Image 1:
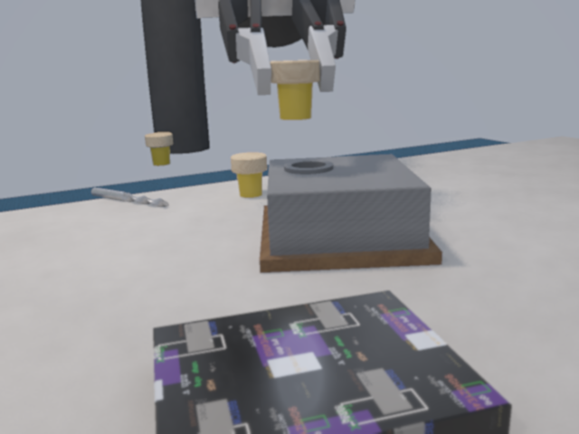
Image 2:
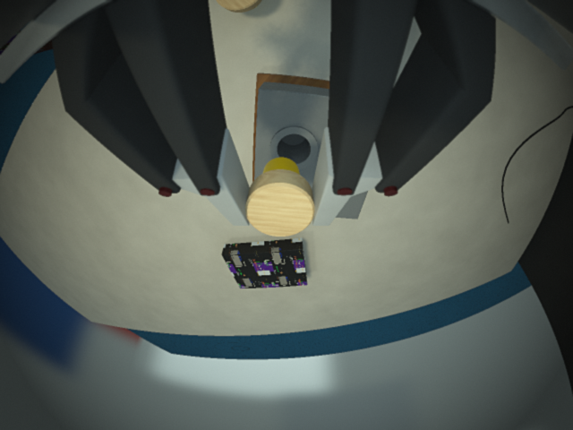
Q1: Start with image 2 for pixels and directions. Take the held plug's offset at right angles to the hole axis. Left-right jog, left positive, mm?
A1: -7.6 mm
